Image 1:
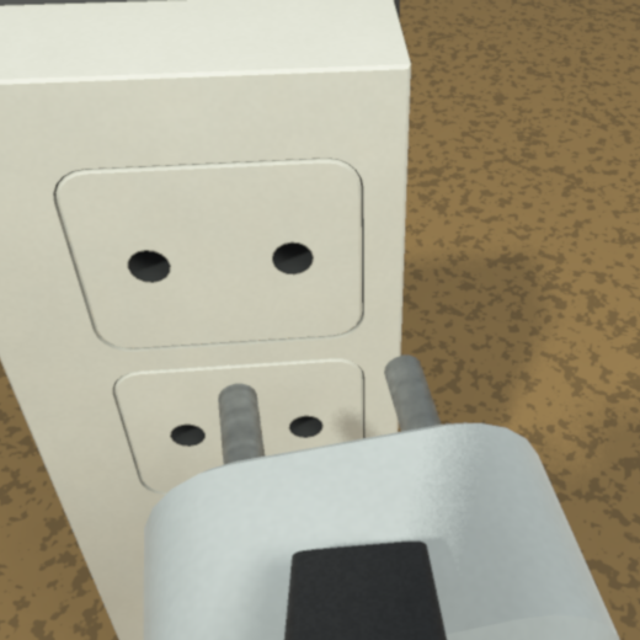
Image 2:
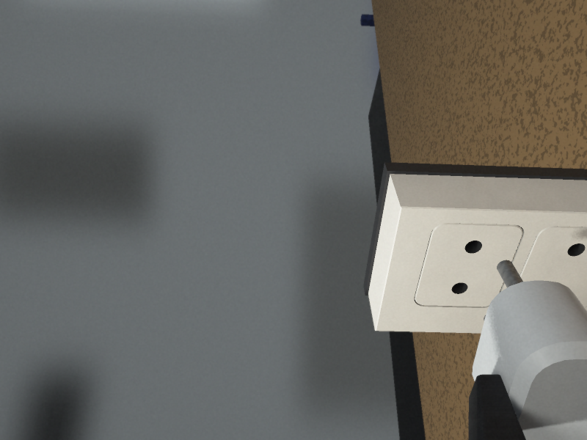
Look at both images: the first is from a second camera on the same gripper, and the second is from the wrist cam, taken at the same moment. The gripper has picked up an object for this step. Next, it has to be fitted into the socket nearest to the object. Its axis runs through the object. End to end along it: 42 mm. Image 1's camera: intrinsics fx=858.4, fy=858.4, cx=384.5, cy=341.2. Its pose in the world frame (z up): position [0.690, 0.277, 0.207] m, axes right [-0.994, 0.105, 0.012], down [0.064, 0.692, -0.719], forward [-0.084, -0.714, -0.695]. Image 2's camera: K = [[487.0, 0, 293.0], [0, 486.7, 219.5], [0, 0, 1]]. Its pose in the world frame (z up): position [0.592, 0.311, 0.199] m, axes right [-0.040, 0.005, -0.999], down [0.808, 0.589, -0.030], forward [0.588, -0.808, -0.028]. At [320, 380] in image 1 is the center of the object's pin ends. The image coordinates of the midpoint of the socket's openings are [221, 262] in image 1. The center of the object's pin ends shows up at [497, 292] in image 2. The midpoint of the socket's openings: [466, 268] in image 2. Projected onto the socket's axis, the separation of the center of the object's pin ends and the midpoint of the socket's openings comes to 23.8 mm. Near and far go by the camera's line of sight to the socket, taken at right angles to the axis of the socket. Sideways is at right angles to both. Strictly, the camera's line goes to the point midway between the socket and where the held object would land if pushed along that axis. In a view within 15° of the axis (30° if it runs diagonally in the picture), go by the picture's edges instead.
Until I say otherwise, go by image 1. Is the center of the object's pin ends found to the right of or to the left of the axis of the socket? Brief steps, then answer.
Tip at [320, 380], socket at [221, 262]
Gap along the axis ≈ 23.8 mm
Pushed straight in, it lands at [311, 251]
Its miss has a component of 89.9 px right
Scale that way ≈ 7.54 px/mm
Offset = 89.9 / 7.54 = 11.9 mm
So: Right
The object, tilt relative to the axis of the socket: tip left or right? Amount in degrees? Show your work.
Tip at [320, 380]
20 mm back along its center line: [350, 520]
If it were straight, that would be at [330, 528]
The difference has a component of 18.8 px right
At about 10.25 px/mm, that's 18.8 / 10.25 = 1.8 mm
Its back end leans asin(1.8 / 20) = 5° that way, so its tip points left
So: 5 deg left
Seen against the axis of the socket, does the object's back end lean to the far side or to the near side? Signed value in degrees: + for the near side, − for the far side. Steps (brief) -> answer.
If it were straight, the object would be seen about 46° from end-on
It's seen about 44° from end-on
Its back end leans 46 - 44 = 2° to the near side, so its tip points to the far side
So: 2
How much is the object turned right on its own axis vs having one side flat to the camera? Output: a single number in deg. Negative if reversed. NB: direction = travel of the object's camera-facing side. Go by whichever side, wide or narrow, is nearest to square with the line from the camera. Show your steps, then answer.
Across its tip, its midline runs from [218, 397] to [419, 363]
Square to the camera, that would run from [219, 401] to [418, 359]
So it's rolled about 3° right
So: 3
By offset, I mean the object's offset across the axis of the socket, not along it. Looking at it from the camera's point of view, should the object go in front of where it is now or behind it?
behind
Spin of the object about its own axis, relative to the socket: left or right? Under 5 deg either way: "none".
none
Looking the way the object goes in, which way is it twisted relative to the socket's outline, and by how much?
Counterclockwise, 3°
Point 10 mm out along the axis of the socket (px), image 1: [219, 312]
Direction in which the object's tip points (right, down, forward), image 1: [-0.20, -0.65, 0.73]
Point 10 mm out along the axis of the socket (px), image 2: [475, 288]
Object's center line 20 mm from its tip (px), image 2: [522, 341]
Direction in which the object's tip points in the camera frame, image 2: [0.04, -0.51, 0.86]
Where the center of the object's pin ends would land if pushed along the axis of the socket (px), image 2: [472, 240]
